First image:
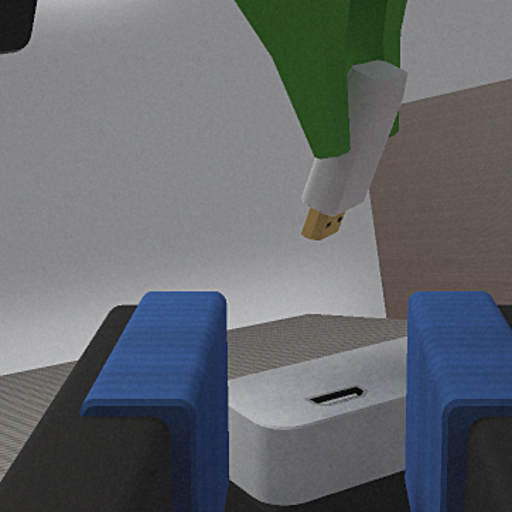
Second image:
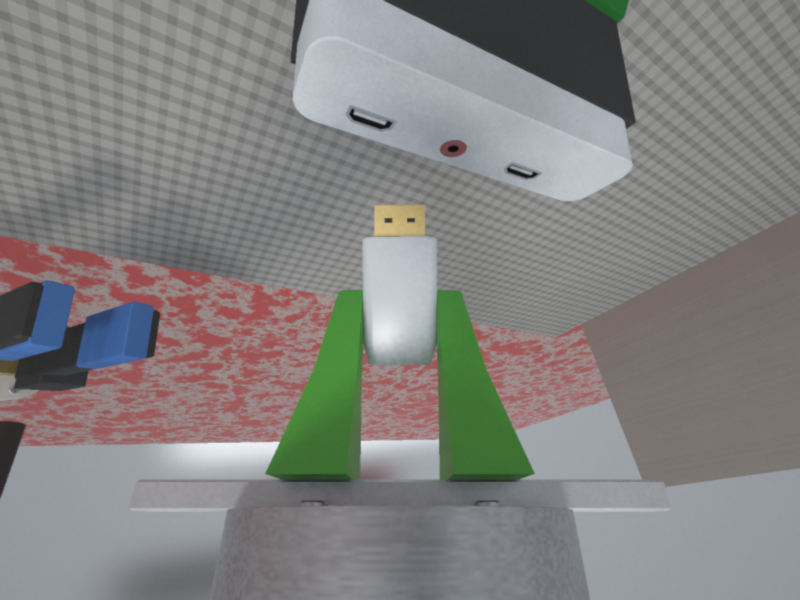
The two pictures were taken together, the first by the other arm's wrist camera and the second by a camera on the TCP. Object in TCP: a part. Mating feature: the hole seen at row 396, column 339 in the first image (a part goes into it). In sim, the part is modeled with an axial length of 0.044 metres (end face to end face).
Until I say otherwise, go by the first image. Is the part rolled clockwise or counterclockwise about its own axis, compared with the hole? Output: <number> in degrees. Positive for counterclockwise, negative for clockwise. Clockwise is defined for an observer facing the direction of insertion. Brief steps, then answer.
Across its tip, its midline runs from (313, 228) to (328, 236)
Matched to the hole, that would run from (316, 228) to (326, 237)
So it's rolled about 27° counterclockwise
Final answer: 27
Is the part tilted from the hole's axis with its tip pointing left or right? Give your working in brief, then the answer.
Tip at (321, 232)
30 mm back along its center line: (360, 124)
If it were straight, that would be at (323, 113)
The difference has a component of 36.8 px right
At about 4.14 px/mm, that's 36.8 / 4.14 = 8.9 mm
Its rear end leans asin(8.9 / 30) = 17° that way, so its tip points left
Final answer: Left
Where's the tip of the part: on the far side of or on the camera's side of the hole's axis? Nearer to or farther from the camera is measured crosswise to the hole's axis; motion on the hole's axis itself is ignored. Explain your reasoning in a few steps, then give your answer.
The first image: tip at (321, 232), hole at (339, 396)
The second image: tip at (399, 205), hole at (370, 120)
Let g be the gap along the axis, d the offset away from the first image's camera, and s the offset to the right in the first image
s ≈ -5.5 mm
In the first image it looks 40.5 mm out along the axis: 0.92 g + 0.39 d = 40.5
In the second image it looks 8.8 mm across the axis (right is positive): 0.85 d + 0.53 s = 8.8
Solving: g = 38.2 mm, d = 13.8 mm
Final answer: Far side
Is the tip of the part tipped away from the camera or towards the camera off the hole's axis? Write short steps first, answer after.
If it were straight, the part would be seen about 75° from end-on
It's seen about 67° from end-on
Its rear end leans 75 - 67 = 8° towards the camera, so its tip points away from the camera
Final answer: Away
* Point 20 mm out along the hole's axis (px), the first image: (341, 320)
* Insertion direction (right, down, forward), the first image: [-0.02, 0.96, 0.27]
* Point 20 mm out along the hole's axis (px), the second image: (368, 172)
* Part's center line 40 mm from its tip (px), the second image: (400, 347)
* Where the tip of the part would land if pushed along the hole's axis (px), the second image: (399, 94)
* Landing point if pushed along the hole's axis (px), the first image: (318, 374)
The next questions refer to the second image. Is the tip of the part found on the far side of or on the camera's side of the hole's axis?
Camera's side
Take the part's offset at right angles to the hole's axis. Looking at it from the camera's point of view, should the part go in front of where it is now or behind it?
behind
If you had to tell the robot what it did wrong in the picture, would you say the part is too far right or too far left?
I'd say it's too far right.
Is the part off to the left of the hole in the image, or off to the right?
It's off to the right.
